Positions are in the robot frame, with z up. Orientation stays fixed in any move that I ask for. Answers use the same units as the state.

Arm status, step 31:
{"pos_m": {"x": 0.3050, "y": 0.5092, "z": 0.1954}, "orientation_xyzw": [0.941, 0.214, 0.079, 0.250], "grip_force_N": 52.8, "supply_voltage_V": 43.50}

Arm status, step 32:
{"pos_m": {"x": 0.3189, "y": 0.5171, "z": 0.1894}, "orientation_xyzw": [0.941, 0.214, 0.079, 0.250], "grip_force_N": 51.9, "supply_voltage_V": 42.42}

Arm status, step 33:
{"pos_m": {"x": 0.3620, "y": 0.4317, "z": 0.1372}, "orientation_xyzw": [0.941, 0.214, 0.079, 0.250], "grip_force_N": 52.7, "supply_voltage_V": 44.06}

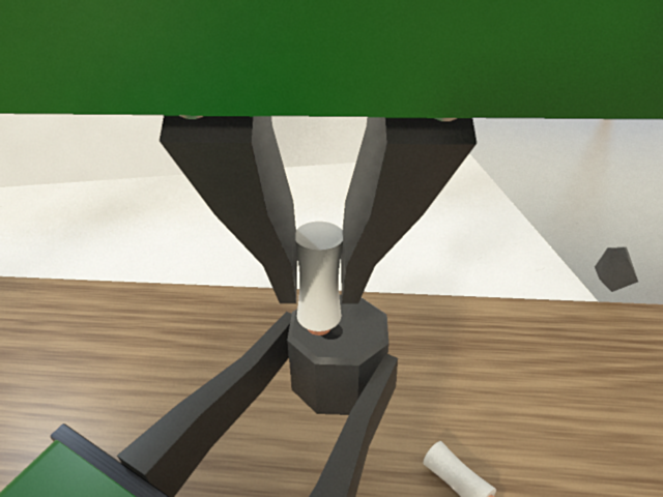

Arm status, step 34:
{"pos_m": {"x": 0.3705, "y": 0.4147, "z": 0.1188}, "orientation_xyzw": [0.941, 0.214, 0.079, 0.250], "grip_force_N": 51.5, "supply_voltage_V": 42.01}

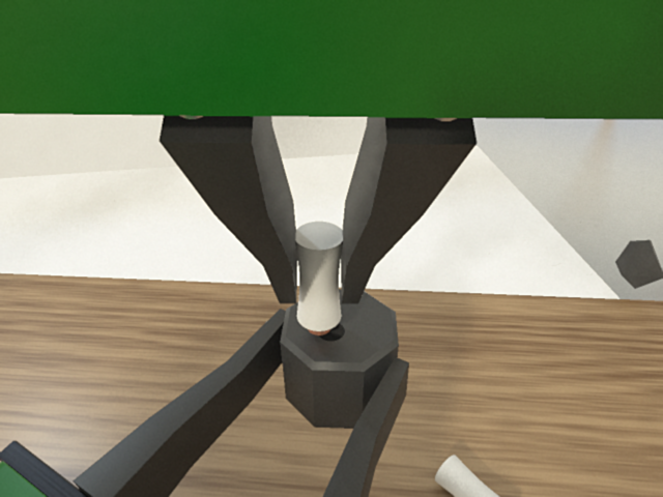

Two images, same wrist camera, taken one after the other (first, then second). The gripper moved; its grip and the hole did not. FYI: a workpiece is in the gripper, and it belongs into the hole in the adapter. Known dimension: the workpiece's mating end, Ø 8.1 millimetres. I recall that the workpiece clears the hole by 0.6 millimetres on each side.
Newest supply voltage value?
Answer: 42.01 V

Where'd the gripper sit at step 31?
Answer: {"x": 0.3050, "y": 0.5092, "z": 0.1954}
